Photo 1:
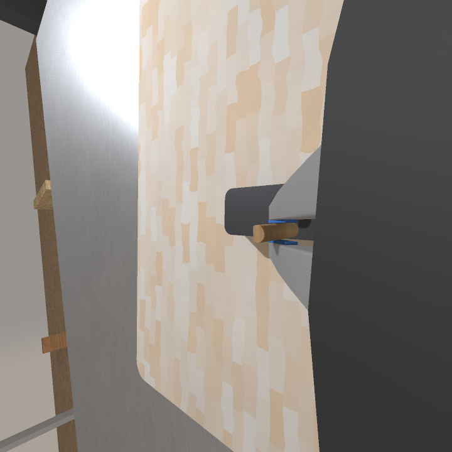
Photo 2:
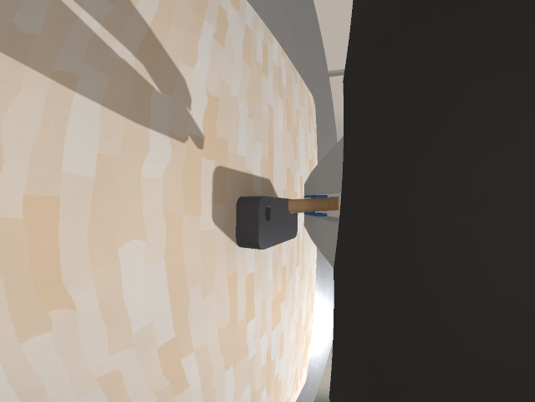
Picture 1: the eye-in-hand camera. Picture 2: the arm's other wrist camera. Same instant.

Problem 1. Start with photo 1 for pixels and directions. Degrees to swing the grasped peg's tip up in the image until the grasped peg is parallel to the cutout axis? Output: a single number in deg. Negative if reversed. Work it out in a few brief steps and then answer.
Tip at x=291, y=229
20 mm back along its center line: x=267, y=232
If it were straight, that would be at x=268, y=230
The difference has a component of 2.7 px down in the image
At about 2.35 px/mm, that's 2.7 / 2.35 = 1.1 mm
Its tail end leans asin(1.1 / 20) = 3° that way, so its tip points up in the image
So: -3

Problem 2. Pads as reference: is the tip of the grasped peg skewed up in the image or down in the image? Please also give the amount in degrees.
up, 3 degrees

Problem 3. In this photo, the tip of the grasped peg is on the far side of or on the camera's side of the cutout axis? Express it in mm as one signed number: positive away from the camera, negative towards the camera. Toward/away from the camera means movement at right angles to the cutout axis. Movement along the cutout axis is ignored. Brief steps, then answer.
Photo 1: tip at x=291, y=229, cutout at x=303, y=220
Photo 2: tip at x=290, y=206, cutout at x=268, y=213
Let g be the gap along the axis, d the offset away from photo 1's camera, and s the offset downward in photo 1
s ≈ 4.5 mm
In photo 1 it looks 5.1 mm out along the axis: 0.45 g + 0.89 d - 0.03 s = 5.1
In photo 2 it looks 11.9 mm out along the axis: 0.91 g + 0.42 d - 0.02 s = 11.9
Solving: g = 13.6 mm, d = -1.0 mm
So: -1.0

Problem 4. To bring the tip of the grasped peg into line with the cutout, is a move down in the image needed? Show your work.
Tip at x=291, y=229, cutout at x=303, y=220
Gap along the axis ≈ 13.8 mm
Pushed straight in, it lands at x=304, y=229
Its miss has a component of 8.6 px down in the image
Scale that way ≈ 1.92 px/mm
Offset = 8.6 / 1.92 = 4.5 mm
So: no

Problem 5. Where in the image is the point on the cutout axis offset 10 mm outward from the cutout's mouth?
x=293, y=220

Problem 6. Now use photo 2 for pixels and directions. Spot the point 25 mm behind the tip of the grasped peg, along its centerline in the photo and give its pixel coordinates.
x=335, y=203

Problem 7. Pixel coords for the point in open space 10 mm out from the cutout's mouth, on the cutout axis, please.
x=284, y=214

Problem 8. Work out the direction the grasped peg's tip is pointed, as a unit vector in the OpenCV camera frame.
[-0.91, 0.06, 0.40]

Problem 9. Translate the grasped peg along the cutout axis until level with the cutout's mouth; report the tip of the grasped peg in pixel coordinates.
x=267, y=206
